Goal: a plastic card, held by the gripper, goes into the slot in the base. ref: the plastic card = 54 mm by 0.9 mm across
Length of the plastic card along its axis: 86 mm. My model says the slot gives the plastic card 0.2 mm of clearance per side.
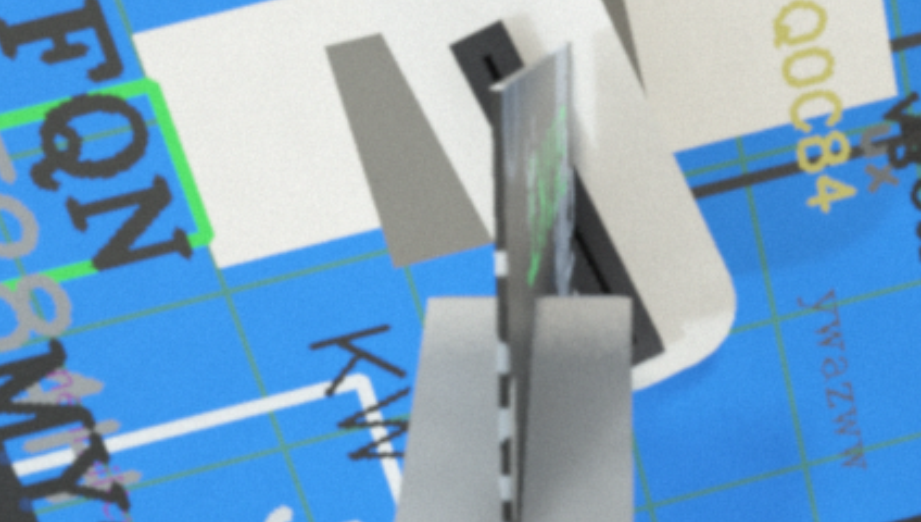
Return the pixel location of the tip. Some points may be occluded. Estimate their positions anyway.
[570, 209]

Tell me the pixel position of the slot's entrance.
[562, 206]

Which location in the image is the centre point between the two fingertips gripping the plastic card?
[533, 319]

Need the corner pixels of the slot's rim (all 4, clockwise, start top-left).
[484, 63], [492, 59], [634, 337], [627, 341]

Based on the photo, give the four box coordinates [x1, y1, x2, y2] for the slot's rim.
[484, 59, 634, 341]

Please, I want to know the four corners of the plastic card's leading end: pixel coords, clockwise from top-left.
[566, 50], [572, 50], [574, 357], [569, 357]

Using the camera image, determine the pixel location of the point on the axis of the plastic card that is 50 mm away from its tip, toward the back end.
[544, 299]

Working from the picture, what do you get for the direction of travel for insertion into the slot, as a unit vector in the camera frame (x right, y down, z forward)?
[-0.10, -0.26, 0.96]

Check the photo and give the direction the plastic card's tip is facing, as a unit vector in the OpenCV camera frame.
[0.02, -0.23, 0.97]

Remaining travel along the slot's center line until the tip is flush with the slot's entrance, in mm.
Unclear when looking along the axis: probably 0 to 10 mm. A look from the side would help.

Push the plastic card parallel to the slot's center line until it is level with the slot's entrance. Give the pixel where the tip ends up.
[570, 207]

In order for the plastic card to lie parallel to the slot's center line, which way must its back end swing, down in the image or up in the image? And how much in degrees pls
down, 2.2°

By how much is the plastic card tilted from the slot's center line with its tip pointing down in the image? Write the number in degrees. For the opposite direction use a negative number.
2.2

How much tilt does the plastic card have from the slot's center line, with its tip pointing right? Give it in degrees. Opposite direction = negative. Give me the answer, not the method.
6.5

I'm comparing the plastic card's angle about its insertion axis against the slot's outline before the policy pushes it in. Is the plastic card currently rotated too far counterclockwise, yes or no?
No.

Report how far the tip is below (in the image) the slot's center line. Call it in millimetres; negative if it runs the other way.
0

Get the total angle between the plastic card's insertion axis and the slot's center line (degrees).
6.9°
